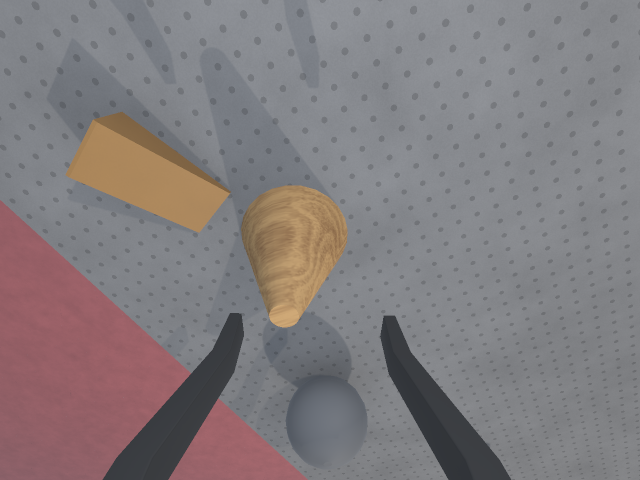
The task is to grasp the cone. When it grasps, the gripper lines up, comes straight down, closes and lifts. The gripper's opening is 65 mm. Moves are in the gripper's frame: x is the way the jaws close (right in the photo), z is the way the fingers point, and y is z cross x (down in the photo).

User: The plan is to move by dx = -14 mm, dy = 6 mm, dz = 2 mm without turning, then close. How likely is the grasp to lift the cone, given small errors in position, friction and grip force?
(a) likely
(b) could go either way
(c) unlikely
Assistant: c

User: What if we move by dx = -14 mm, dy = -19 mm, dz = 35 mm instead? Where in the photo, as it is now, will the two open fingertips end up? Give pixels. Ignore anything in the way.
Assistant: (226, 249) and (348, 252)

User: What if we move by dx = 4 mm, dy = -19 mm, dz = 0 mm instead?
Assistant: (247, 292) and (395, 294)
